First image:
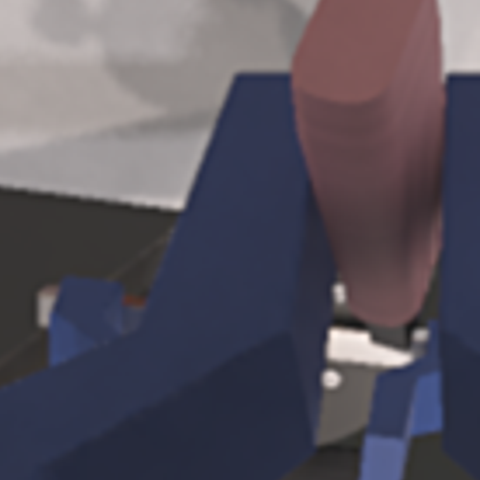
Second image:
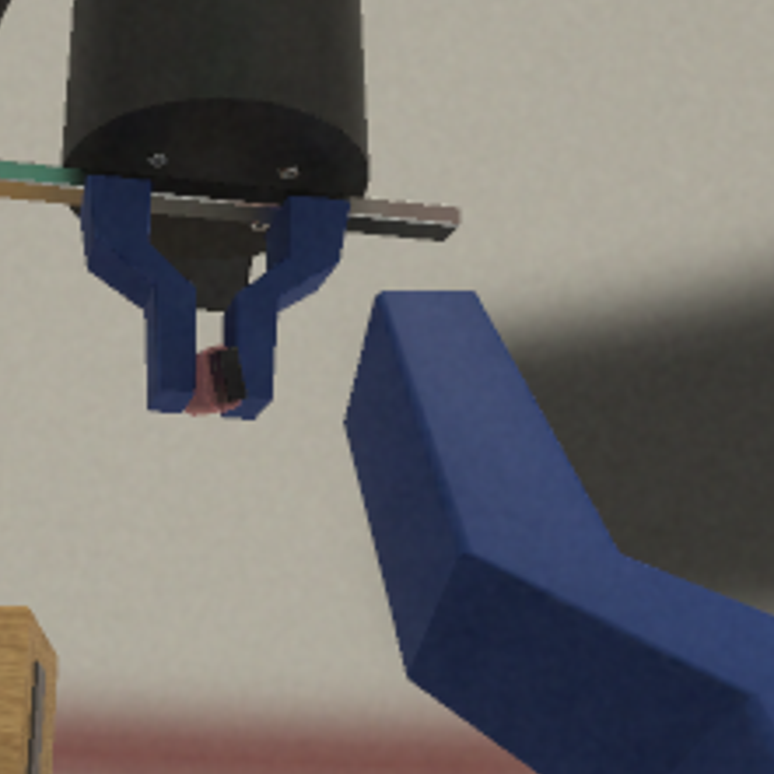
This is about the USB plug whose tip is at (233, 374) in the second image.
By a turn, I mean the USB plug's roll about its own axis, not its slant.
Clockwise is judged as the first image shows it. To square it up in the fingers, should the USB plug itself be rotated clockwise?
No
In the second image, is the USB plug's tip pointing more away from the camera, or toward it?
Toward
